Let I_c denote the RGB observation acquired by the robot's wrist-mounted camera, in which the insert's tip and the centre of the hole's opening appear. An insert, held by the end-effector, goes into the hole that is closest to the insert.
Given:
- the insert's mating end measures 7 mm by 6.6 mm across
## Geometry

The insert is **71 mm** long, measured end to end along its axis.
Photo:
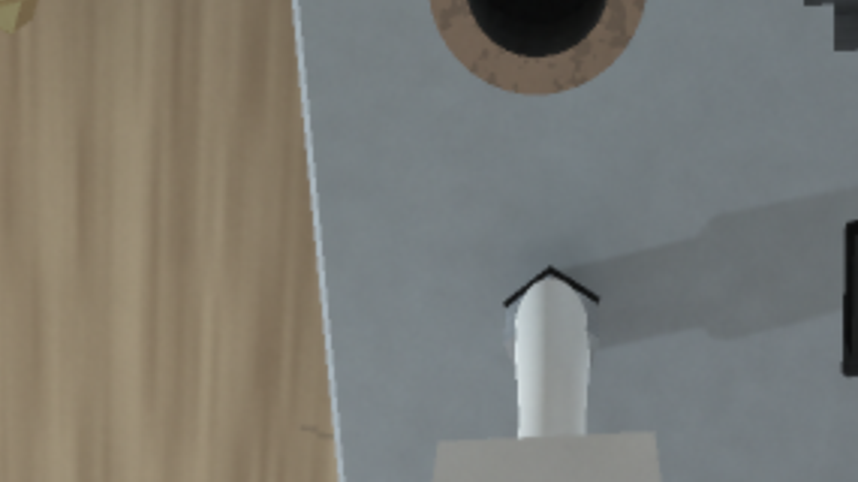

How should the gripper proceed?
It's lined up and straight, so guide it straight in.
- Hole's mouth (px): (552, 315)
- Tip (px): (552, 318)
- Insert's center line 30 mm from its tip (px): (552, 461)
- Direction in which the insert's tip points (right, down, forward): [0.05, -0.45, 0.89]
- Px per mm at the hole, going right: 13.0
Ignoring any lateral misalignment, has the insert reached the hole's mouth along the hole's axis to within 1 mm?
Yes
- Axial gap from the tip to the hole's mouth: 0 mm
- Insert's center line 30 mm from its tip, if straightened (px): (551, 461)
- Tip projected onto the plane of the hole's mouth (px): (552, 318)
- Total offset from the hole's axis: 0 mm
